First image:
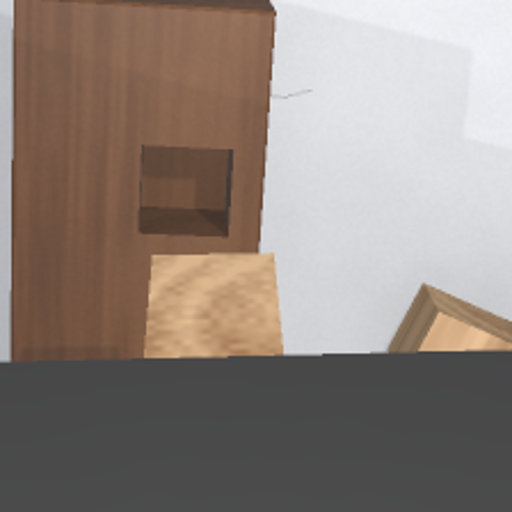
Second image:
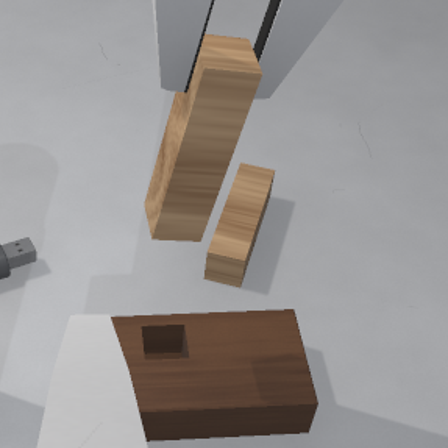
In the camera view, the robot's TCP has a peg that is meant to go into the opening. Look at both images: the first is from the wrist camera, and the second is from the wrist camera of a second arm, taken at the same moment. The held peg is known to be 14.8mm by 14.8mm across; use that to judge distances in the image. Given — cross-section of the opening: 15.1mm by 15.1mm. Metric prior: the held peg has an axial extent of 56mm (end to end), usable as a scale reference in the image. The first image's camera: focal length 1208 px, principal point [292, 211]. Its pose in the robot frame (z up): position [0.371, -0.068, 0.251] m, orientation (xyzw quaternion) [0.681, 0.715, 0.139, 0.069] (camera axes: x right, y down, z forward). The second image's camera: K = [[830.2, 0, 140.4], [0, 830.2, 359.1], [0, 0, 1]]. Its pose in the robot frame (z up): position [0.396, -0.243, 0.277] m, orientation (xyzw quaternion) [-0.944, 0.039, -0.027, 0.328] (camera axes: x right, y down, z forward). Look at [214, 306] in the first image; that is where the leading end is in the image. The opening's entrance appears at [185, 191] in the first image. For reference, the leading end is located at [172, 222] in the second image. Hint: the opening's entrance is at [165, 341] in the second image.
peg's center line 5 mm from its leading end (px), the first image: [214, 328]
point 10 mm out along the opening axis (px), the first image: [186, 209]
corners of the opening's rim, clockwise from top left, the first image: [141, 145], [233, 149], [228, 237], [137, 233]
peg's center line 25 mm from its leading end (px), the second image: [193, 155]
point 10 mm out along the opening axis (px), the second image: [166, 322]
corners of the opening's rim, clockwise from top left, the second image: [141, 326], [184, 324], [189, 358], [144, 360]
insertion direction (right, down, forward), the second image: [-0.03, 0.62, 0.78]
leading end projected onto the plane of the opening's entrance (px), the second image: [163, 334]
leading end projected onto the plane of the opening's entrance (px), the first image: [205, 192]
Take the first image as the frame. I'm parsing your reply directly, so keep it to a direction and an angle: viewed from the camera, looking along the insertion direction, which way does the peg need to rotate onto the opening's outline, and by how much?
clockwise 4°
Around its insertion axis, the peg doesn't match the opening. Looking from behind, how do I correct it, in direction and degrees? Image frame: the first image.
Clockwise by 4°
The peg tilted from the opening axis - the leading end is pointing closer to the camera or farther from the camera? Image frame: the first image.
closer
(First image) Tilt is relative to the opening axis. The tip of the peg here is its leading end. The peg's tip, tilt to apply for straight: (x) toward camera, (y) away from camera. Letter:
y
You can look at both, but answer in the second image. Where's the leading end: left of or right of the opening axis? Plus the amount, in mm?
0.6 mm left
